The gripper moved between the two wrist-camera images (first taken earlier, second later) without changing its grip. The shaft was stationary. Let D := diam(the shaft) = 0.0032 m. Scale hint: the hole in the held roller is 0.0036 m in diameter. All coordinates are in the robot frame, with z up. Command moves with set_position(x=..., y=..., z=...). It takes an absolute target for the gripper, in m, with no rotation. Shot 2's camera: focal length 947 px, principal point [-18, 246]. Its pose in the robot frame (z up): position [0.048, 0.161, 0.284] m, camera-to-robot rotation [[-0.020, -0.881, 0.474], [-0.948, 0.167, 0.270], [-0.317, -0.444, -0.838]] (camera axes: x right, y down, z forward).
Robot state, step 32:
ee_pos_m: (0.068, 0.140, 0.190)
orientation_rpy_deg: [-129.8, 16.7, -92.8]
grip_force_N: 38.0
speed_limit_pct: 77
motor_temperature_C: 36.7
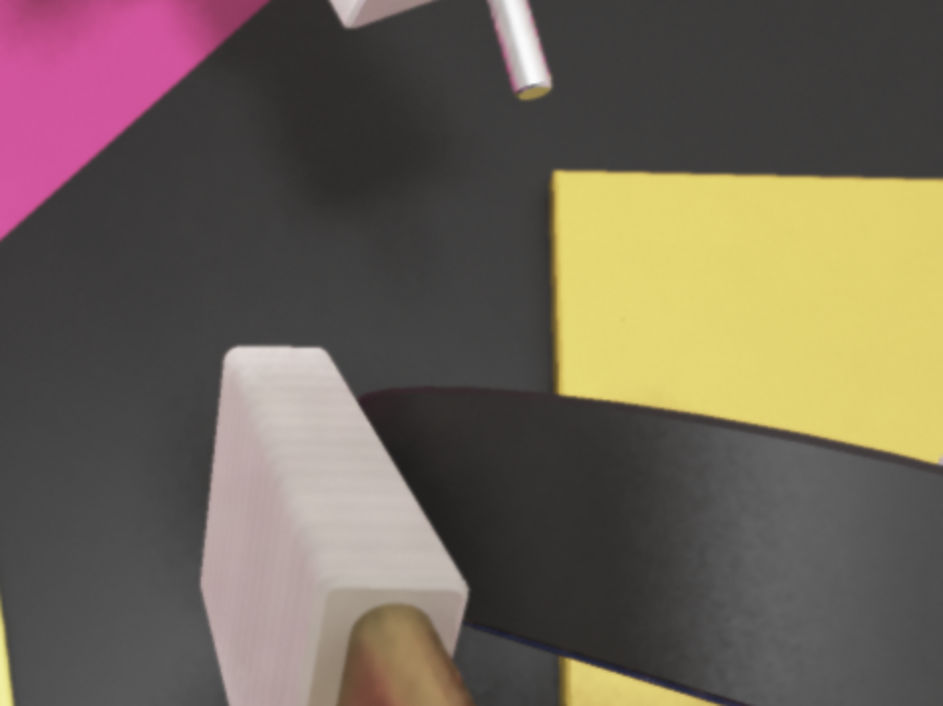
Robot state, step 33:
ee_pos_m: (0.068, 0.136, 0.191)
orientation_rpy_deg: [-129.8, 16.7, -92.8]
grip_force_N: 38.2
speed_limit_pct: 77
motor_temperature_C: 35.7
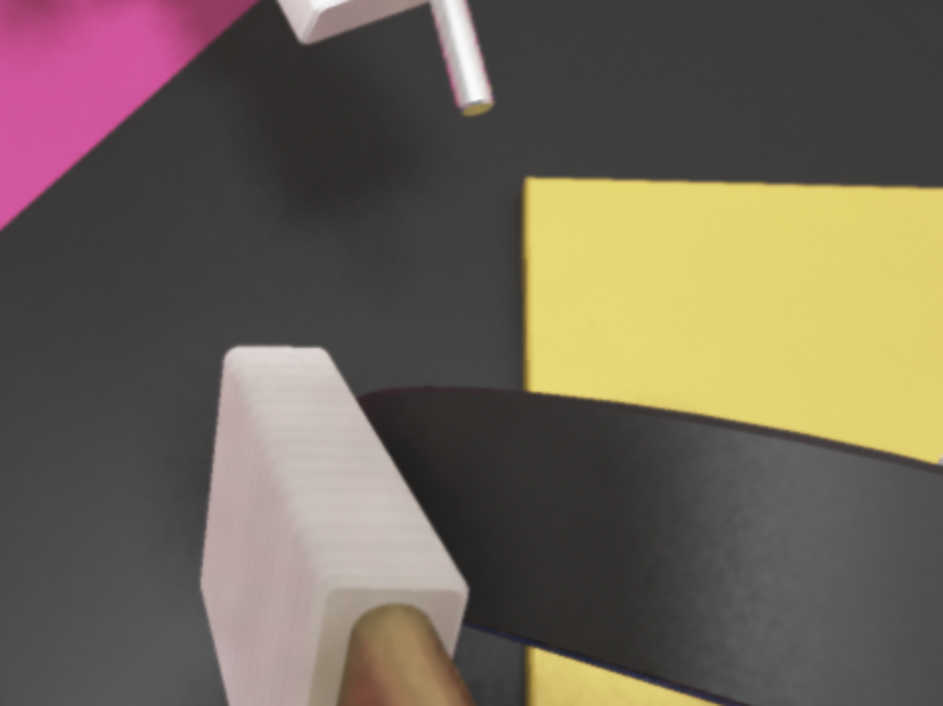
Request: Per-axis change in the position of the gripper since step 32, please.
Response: (0.000, -0.004, 0.001)

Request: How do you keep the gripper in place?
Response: set_position(x=0.068, y=0.136, z=0.191)
